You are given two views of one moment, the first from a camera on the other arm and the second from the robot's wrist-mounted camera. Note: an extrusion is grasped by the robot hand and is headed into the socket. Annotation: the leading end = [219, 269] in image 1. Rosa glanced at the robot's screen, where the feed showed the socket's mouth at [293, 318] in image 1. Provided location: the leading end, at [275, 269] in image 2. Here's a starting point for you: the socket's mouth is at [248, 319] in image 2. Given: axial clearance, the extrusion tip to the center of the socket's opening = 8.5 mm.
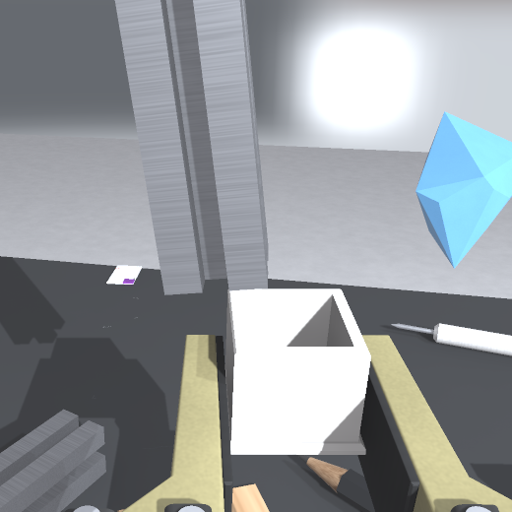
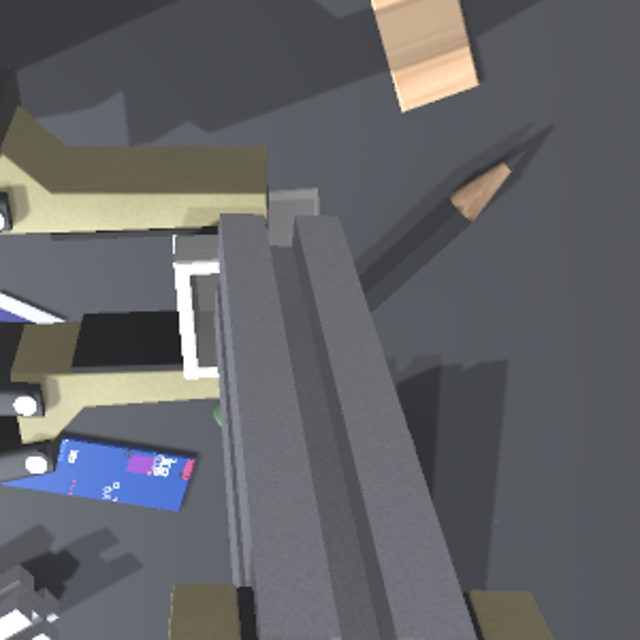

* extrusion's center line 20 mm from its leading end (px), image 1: [207, 176]
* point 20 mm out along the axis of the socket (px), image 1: [300, 228]
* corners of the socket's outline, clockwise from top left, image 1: [240, 293], [332, 293], [354, 346], [247, 346]
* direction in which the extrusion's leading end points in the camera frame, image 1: [0.13, 0.92, 0.38]
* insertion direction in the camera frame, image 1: [-0.01, 0.91, 0.42]
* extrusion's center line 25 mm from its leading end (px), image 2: [286, 330]
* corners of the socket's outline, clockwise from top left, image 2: [189, 274], [302, 268], [305, 362], [197, 368]
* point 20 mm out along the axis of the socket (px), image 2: [250, 381]
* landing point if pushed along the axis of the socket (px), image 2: [273, 245]
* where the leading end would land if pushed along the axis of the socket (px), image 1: [218, 305]

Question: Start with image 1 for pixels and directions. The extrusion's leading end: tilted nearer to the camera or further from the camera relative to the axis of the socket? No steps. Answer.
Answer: nearer

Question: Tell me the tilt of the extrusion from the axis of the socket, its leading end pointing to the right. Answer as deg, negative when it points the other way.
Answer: +8.1

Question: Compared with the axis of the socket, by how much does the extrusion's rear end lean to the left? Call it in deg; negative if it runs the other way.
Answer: +8.1

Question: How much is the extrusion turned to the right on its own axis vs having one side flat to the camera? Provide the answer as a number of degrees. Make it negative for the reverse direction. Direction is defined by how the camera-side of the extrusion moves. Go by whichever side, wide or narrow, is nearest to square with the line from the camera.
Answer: -7.5

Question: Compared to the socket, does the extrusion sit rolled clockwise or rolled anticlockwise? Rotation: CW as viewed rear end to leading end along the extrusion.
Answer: clockwise

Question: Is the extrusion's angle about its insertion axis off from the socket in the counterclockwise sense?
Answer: No.

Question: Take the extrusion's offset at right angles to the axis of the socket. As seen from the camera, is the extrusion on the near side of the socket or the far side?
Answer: far

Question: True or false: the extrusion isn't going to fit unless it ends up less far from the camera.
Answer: True

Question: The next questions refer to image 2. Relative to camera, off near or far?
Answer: Near

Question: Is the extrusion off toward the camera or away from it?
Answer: toward
